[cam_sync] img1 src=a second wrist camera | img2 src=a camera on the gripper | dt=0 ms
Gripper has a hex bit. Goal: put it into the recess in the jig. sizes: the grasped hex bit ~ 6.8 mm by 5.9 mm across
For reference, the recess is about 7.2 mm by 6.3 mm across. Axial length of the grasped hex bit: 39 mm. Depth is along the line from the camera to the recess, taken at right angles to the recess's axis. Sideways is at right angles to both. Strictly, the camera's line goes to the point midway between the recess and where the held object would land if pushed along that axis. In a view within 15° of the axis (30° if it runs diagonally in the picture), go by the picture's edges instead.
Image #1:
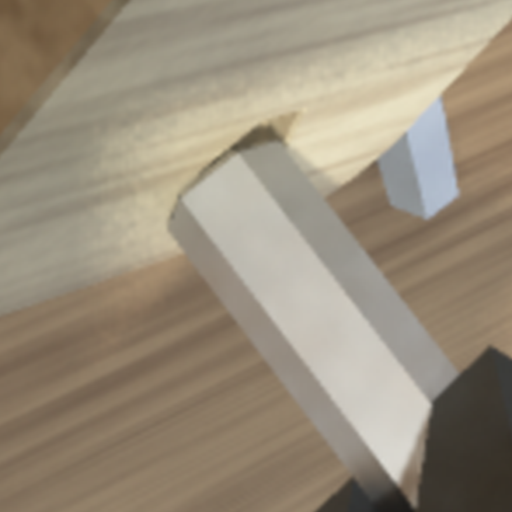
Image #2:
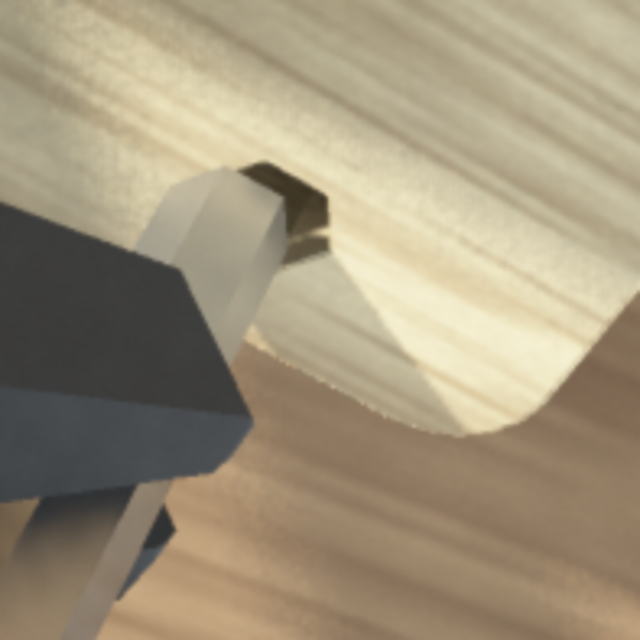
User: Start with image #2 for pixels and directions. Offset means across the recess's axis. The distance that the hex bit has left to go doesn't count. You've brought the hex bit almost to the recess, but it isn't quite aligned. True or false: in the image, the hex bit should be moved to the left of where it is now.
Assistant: False

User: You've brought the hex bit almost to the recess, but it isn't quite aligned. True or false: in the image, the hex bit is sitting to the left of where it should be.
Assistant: True

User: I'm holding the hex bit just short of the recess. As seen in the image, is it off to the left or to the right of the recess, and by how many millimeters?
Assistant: To the left, 2 mm
